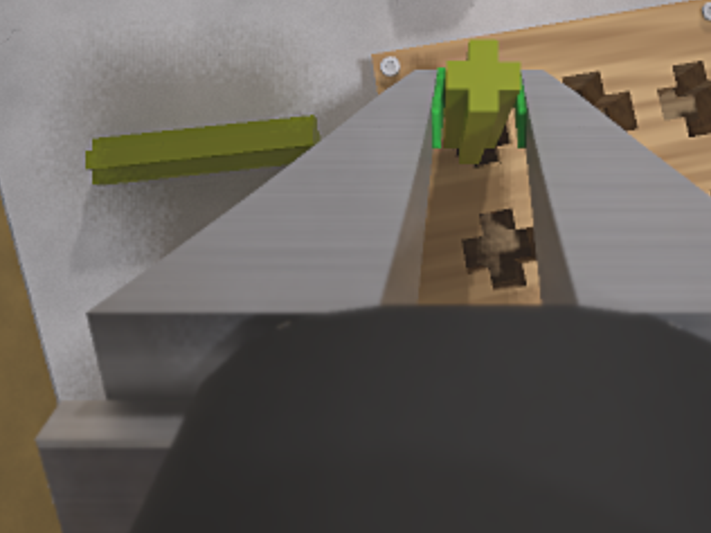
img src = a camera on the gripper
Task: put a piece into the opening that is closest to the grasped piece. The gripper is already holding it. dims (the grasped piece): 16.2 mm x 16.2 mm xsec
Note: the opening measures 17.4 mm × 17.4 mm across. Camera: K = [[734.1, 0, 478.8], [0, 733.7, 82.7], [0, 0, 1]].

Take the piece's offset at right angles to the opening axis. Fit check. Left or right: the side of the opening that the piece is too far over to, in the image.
Left
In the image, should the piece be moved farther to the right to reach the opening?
Yes
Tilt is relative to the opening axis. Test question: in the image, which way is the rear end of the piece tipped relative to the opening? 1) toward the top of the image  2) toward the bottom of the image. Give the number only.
1
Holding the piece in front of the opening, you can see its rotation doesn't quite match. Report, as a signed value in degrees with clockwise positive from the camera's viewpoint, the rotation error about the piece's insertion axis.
+11 degrees
